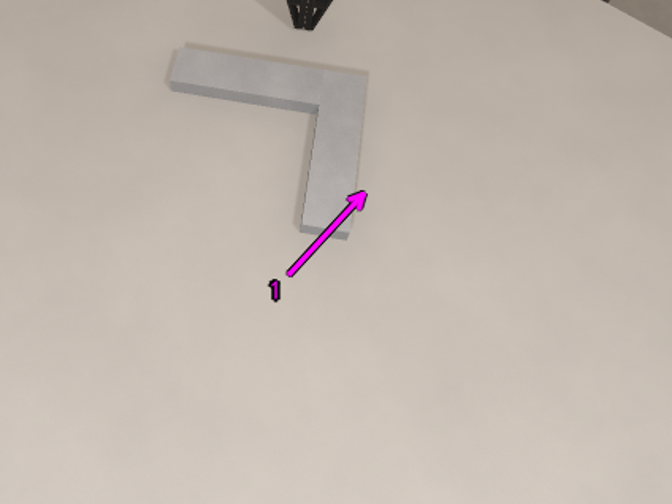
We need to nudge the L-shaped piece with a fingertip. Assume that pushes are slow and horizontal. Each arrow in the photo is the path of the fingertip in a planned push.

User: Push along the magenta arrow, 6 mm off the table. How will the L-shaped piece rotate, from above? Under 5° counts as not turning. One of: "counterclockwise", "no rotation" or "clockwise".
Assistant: counterclockwise
